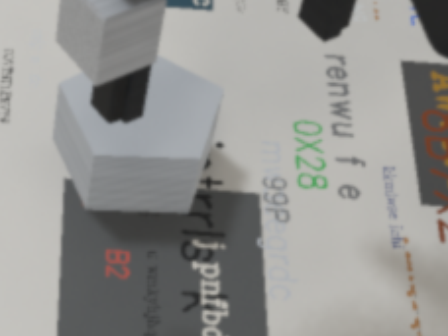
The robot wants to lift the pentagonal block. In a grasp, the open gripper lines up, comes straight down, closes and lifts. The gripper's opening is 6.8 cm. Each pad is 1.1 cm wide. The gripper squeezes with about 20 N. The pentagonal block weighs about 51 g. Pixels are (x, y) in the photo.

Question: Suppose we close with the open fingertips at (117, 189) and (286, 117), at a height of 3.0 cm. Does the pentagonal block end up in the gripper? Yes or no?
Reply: No
